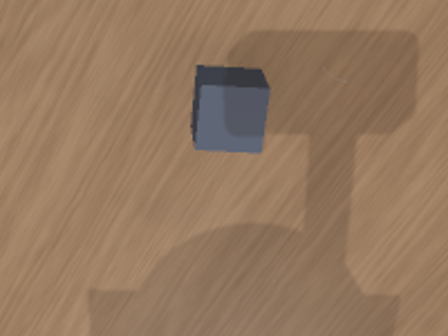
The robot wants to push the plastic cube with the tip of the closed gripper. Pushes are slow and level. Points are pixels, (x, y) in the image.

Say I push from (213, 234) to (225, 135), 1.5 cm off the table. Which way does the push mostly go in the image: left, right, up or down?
up

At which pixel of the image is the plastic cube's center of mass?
(228, 108)

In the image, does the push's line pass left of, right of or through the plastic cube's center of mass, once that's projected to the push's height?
Through it

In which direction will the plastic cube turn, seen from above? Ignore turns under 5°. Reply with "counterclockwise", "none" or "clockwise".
none
